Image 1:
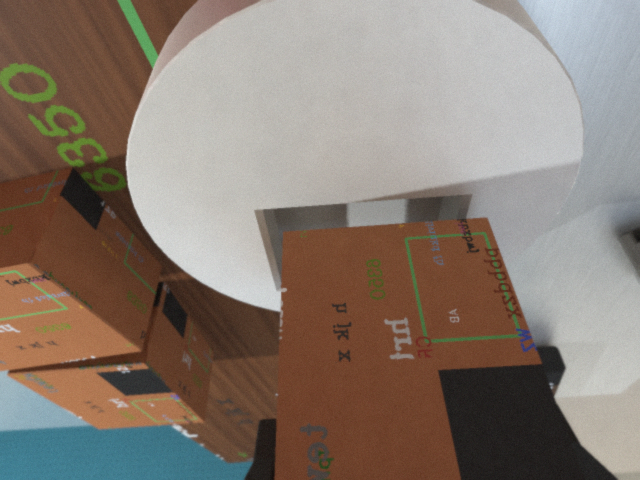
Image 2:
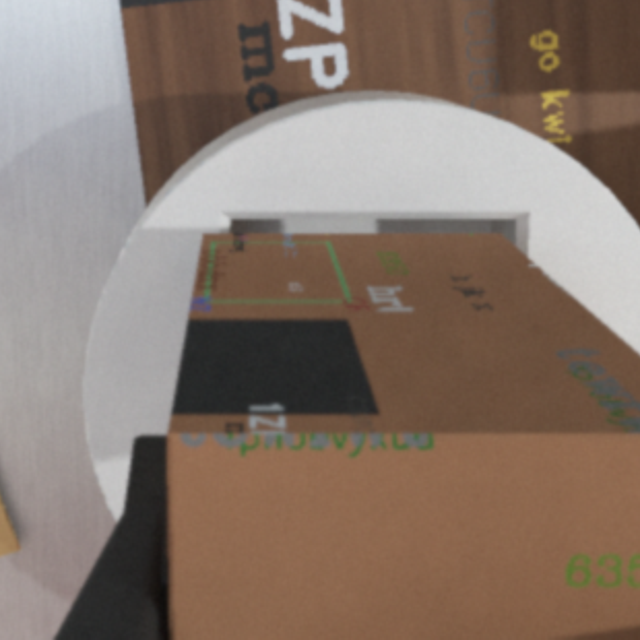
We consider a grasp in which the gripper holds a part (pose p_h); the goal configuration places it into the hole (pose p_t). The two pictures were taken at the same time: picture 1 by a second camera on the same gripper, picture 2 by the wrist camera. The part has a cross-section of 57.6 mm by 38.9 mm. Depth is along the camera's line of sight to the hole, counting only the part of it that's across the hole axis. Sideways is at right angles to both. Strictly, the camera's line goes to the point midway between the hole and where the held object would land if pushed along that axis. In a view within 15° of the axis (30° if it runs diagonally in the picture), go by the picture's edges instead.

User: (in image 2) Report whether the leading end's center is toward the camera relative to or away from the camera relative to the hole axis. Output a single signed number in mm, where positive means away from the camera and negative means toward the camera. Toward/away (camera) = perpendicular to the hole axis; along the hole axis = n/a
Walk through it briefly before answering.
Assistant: Image 2: leading end at (349, 328), hole at (372, 316)
Image 1: leading end at (381, 264), hole at (362, 249)
Let g be the gap along the axis, d the offset away from image 2's camera, and s the offset to the right in image 2
s ≈ -5.2 mm
In image 2 it looks 0.3 mm out along the axis: 0.38 g + 0.93 d + 0.04 s = 0.3
In image 1 it looks 5.6 mm out along the axis: 0.79 g - 0.58 d + 0.19 s = 5.6
Solving: g = 6.7 mm, d = -2.2 mm
=> -2.2

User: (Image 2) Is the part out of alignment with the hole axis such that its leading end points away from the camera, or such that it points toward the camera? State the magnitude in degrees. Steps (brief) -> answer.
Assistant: Leading end at (349, 328)
50 mm back along its center line: (398, 472)
If it were straight, that would be at (398, 465)
The difference has a component of 6.7 px away from the camera
At about 6.93 px/mm, that's 6.7 / 6.93 = 1.0 mm
Its rear end leans asin(1.0 / 50) = 1° that way, so its leading end points toward the camera
=> 1° toward

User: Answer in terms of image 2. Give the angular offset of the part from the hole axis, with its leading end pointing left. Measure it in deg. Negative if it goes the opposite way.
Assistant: 0
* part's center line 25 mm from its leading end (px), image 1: (392, 335)
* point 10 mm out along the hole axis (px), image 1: (365, 274)
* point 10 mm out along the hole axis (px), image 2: (381, 335)
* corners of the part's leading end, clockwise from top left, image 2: (205, 235), (497, 235), (488, 418), (206, 418)
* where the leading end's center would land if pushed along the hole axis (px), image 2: (345, 316)
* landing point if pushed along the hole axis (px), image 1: (379, 248)
